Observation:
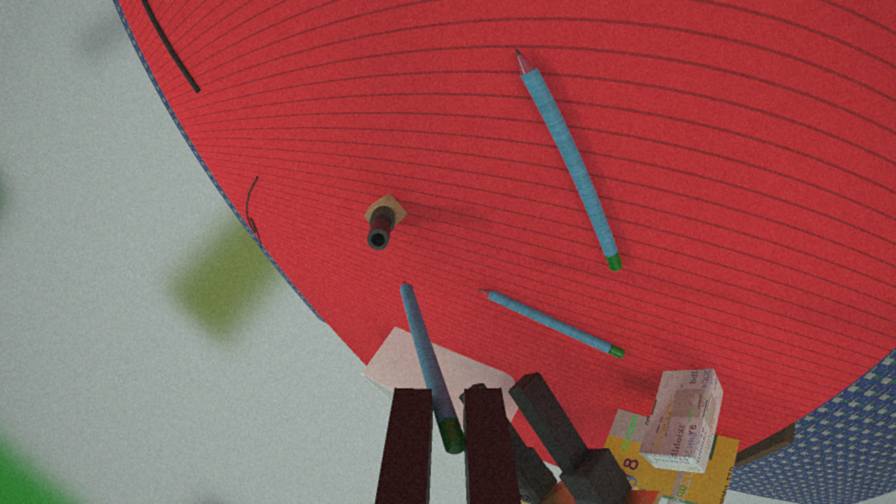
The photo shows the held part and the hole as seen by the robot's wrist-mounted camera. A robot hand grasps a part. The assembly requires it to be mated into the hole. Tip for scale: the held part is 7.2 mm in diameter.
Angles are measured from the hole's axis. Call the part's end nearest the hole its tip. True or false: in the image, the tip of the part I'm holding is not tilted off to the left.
False

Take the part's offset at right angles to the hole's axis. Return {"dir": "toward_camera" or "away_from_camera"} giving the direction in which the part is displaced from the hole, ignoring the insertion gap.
{"dir": "away_from_camera"}

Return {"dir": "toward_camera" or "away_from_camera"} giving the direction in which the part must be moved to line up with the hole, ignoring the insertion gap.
{"dir": "toward_camera"}

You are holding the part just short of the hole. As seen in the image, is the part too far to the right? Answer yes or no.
Yes

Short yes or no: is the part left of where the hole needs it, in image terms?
No
